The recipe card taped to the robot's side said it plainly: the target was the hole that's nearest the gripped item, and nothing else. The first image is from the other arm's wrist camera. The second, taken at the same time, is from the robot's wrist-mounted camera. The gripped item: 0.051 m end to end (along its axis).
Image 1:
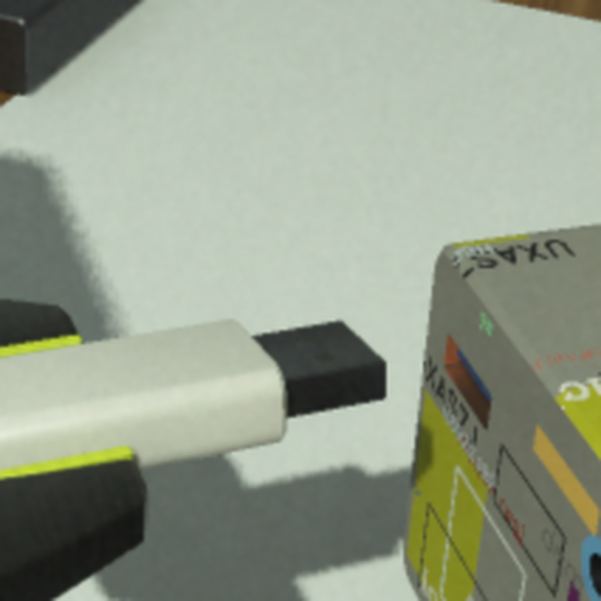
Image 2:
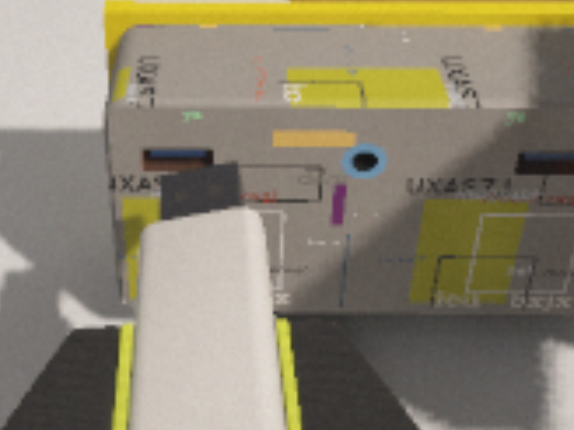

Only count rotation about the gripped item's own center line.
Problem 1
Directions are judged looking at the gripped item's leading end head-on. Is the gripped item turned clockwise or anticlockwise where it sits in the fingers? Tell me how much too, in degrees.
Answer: 12° clockwise
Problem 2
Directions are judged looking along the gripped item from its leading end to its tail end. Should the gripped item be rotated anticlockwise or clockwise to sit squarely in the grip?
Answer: anticlockwise
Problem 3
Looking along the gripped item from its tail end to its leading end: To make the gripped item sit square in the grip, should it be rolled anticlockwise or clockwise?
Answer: clockwise
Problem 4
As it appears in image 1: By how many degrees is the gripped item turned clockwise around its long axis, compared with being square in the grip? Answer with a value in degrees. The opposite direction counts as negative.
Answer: -12
